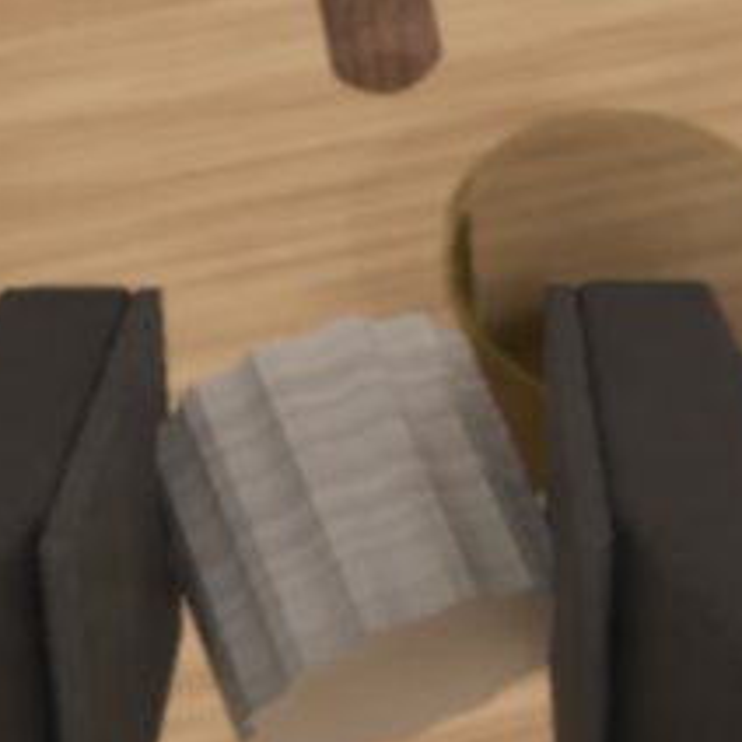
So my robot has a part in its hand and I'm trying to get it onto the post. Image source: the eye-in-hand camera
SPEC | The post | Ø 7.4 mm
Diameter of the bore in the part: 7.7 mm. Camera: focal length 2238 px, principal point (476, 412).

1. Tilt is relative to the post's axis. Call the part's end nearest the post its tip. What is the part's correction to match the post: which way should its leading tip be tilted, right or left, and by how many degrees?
Right, 11.6 degrees

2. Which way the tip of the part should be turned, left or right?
It should be turned to the right.

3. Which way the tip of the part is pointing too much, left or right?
It points too much to the left.

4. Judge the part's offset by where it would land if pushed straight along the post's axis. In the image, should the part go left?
No

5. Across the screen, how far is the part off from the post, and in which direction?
9.2 mm to the left

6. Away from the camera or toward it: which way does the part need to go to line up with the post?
toward

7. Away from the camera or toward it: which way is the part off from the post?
away
